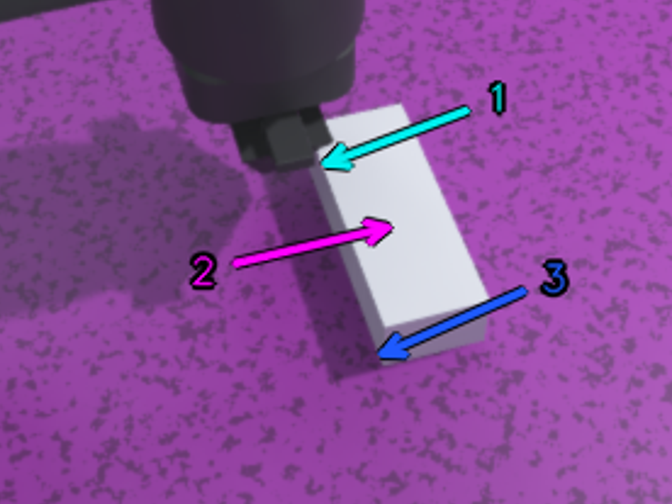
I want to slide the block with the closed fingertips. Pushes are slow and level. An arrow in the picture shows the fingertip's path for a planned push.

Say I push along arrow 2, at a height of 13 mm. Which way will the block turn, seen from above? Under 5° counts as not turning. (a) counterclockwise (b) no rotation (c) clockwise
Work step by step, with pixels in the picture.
The push goes from [236, 263] to [387, 227].
In the picture, it goes mostly right.
The center of mass is at [392, 228].
The push's line passes through the center of mass.
Pushing right, through the center of mass, slides it with almost no turn.
Answer: b
